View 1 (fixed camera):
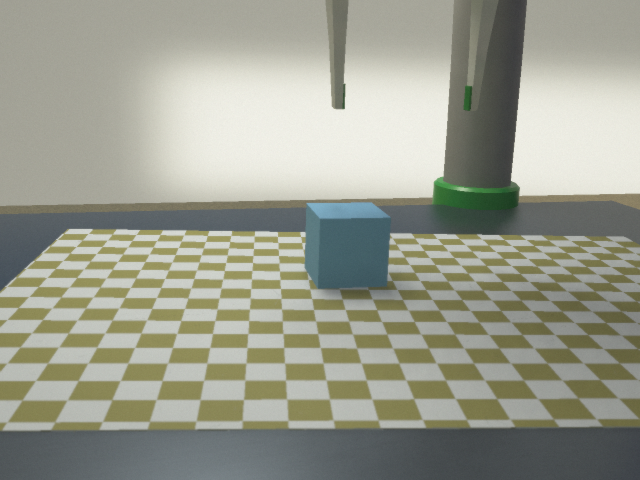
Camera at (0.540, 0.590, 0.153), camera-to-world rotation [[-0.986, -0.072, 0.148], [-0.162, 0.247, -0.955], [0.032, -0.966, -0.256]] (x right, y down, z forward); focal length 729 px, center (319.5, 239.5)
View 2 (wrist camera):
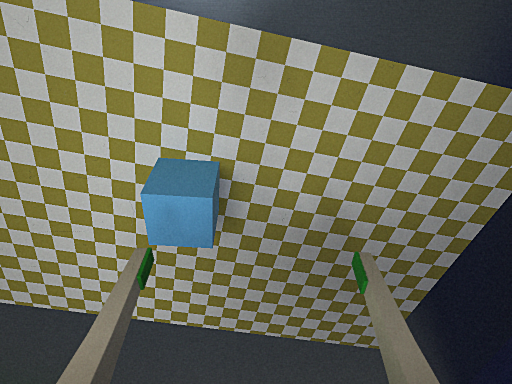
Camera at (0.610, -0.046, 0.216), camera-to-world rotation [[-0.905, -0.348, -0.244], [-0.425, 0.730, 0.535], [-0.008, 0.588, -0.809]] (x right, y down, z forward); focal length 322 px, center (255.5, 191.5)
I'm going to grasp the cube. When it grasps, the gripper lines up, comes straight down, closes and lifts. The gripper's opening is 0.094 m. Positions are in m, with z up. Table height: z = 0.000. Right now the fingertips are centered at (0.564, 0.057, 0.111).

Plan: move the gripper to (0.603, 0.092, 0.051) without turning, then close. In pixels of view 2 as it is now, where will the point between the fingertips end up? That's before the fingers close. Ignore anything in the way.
(177, 201)

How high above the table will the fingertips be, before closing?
0.051 m

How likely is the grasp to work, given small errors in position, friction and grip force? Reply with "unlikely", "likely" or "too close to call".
unlikely

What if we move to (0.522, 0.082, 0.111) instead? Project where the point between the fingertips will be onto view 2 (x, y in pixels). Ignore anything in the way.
(303, 307)

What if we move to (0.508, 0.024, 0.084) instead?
(375, 209)

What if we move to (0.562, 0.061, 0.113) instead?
(251, 264)

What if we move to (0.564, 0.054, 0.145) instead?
(255, 317)

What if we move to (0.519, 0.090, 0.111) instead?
(300, 315)

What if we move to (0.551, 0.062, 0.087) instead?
(270, 233)

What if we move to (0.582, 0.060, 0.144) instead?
(203, 309)

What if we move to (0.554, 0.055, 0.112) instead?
(273, 258)
